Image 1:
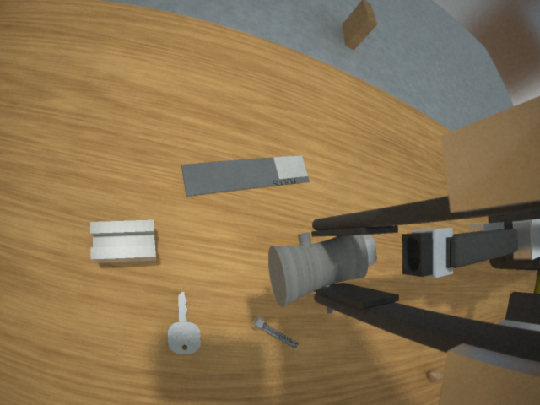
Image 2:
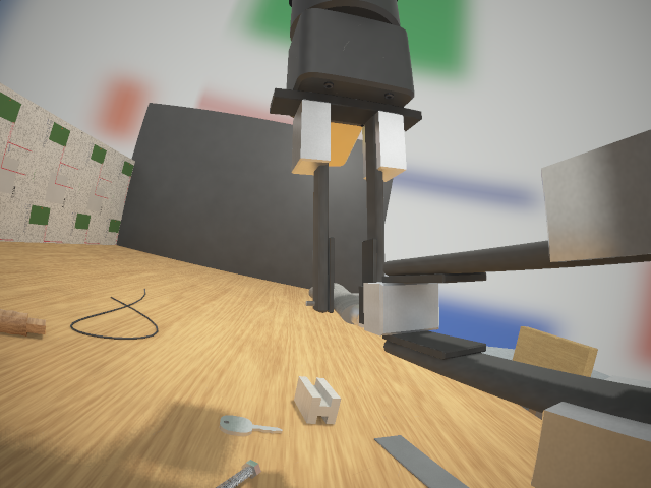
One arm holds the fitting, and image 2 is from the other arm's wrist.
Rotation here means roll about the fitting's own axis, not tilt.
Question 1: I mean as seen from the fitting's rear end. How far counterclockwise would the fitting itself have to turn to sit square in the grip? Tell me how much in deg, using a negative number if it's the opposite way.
-1
